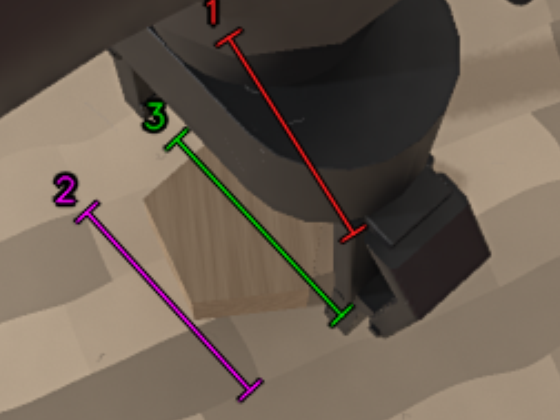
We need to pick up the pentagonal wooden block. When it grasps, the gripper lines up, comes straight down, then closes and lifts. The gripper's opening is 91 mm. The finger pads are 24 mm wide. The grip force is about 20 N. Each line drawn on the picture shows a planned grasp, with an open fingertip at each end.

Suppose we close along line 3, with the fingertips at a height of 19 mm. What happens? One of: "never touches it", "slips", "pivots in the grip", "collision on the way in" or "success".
success
